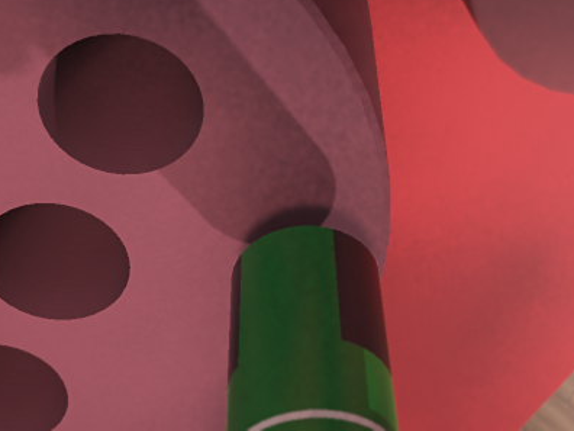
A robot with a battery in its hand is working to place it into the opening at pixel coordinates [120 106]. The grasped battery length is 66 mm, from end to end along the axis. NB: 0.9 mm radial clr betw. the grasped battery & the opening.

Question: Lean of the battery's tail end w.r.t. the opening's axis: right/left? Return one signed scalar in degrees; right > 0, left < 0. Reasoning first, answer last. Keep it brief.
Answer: Tip at (305, 278)
20 mm back along its center line: (311, 412)
If it were straight, that would be at (305, 403)
The difference has a component of 7.7 px right
At about 9.23 px/mm, that's 7.7 / 9.23 = 0.8 mm
Its tail end leans asin(0.8 / 20) = 2° that way, so its tip points left
So: 2
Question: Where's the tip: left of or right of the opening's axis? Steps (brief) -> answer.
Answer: Tip at (305, 278), opening at (120, 106)
Gap along the axis ≈ 8.5 mm
Pushed straight in, it lands at (305, 235)
Its miss has a component of 198.9 px right
Scale that way ≈ 7.97 px/mm
Offset = 198.9 / 7.97 = 25.0 mm
So: Right
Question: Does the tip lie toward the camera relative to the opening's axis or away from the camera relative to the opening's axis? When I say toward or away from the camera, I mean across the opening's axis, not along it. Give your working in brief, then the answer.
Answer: Tip at (305, 278), opening at (120, 106)
Gap along the axis ≈ 8.5 mm
Pushed straight in, it lands at (305, 235)
Its miss has a component of 105.7 px away from the camera
Scale that way ≈ 6.49 px/mm
Offset = 105.7 / 6.49 = 16.3 mm
So: Away
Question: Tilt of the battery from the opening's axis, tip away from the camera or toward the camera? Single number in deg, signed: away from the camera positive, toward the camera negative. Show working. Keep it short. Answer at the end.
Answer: If it were straight, the battery would be seen about 41° from end-on
It's seen about 45° from end-on
Its tail end leans 45 - 41 = 4° away from the camera, so its tip points toward the camera
So: -4
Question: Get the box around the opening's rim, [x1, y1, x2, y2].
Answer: [37, 33, 203, 174]
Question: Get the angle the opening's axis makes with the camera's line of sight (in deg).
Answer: 33°
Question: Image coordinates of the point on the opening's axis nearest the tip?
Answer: (109, 146)
